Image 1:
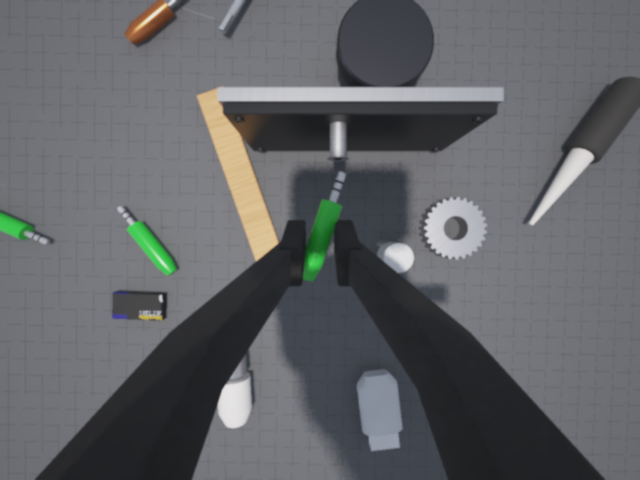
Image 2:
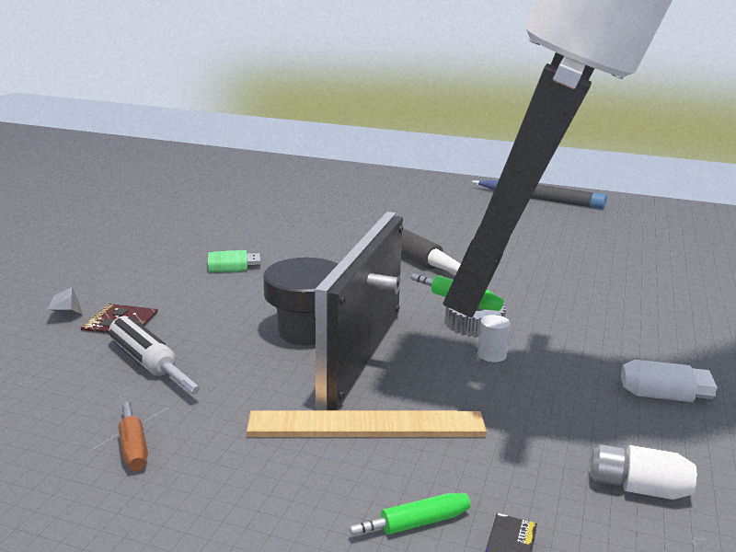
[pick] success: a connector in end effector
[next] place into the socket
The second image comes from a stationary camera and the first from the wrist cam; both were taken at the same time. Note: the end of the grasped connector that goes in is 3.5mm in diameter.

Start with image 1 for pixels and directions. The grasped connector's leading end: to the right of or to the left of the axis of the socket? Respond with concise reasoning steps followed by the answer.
Leading end at (342, 172), socket at (338, 158)
Gap along the axis ≈ 6.7 mm
Pushed straight in, it lands at (342, 156)
Its miss has a component of 4.6 px to the right
Scale that way ≈ 2.29 px/mm
Offset = 4.6 / 2.29 = 2.0 mm
Answer: right

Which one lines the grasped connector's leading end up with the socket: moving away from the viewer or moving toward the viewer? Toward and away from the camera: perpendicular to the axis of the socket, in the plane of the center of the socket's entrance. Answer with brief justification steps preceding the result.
Image 1: leading end at (342, 172), socket at (338, 158)
Image 2: leading end at (412, 276), socket at (397, 284)
Let g be the gap along the axis, d the offset away from image 1's camera, and s the offset to the right in image 1
s ≈ 2.0 mm
In image 1 it looks 5.6 mm out along the axis: 0.98 g + 0.21 d = 5.6
In image 2 it looks -5.1 mm across the axis (down is positive): 0.88 d - 0.48 s = -5.1
Solving: g = 6.7 mm, d = -4.7 mm
Answer: away

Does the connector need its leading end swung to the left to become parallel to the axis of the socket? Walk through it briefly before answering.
Leading end at (342, 172)
30 mm back along its center line: (320, 238)
If it were straight, that would be at (342, 241)
The difference has a component of 22.2 px to the left
At about 2.31 px/mm, that's 22.2 / 2.31 = 9.6 mm
Its tail end leans asin(9.6 / 30) = 19° that way, so its leading end points to the right
Answer: yes
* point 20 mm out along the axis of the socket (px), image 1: (338, 203)
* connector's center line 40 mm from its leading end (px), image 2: (483, 299)
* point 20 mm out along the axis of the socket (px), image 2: (436, 290)
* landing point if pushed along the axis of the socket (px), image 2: (399, 274)

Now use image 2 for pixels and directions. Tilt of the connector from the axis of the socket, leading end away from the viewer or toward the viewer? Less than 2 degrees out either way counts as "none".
away

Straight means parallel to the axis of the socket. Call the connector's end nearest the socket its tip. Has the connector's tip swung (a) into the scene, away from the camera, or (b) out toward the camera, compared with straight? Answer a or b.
a
